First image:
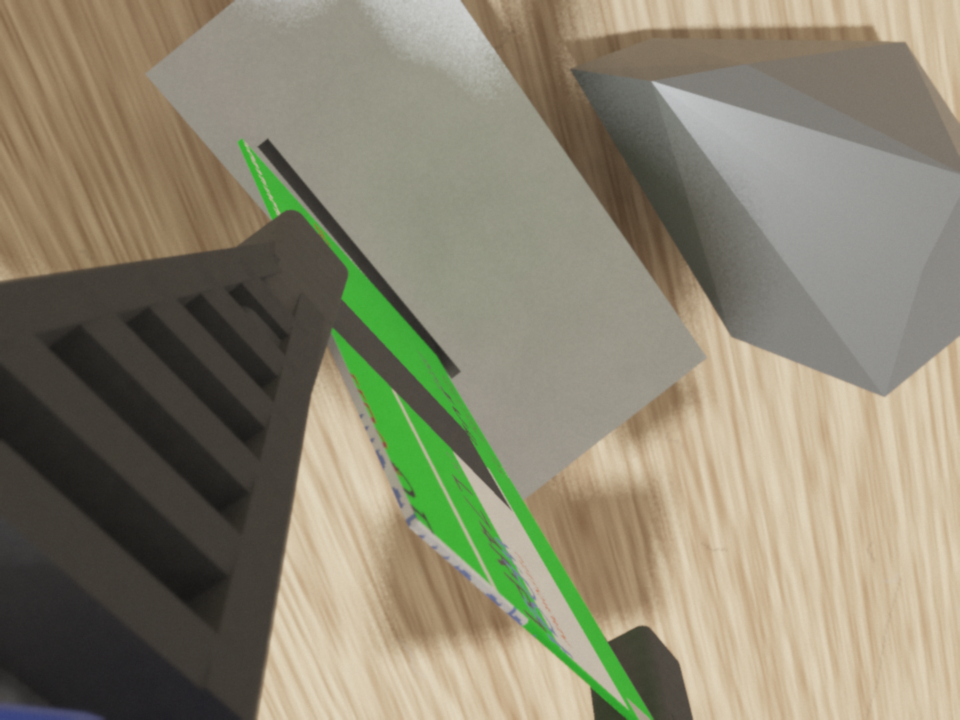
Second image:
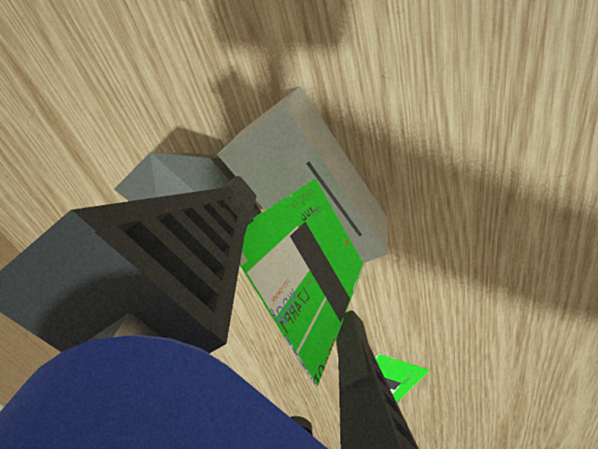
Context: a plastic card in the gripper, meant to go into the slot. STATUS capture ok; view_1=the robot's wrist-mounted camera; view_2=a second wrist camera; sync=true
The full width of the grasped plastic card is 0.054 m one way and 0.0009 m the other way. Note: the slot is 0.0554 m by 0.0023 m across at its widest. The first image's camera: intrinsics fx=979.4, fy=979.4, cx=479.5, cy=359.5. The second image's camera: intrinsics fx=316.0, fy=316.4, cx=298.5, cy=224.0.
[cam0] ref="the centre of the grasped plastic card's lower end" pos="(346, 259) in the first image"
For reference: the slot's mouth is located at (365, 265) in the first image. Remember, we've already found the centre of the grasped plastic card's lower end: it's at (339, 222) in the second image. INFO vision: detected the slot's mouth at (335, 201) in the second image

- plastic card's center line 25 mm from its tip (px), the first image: (389, 337)
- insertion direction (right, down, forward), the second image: [0.20, -0.57, 0.79]
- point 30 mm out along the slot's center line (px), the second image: (329, 232)
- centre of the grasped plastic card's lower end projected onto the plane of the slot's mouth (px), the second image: (342, 208)
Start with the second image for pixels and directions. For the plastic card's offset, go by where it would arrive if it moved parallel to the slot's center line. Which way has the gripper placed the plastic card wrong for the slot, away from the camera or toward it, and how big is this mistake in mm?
Away from the camera, 4.2 mm.
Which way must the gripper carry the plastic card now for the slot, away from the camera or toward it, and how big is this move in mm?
Toward the camera, 4.2 mm.
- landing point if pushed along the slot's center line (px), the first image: (341, 241)
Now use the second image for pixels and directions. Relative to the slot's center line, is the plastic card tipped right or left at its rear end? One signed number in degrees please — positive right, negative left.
-10.7
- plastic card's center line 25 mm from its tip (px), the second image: (327, 239)
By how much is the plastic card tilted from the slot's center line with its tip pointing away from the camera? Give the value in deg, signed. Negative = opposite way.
13.9
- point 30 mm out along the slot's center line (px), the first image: (382, 310)
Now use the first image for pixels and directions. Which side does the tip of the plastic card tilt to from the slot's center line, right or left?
left
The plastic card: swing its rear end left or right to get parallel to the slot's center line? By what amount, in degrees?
9.5° left
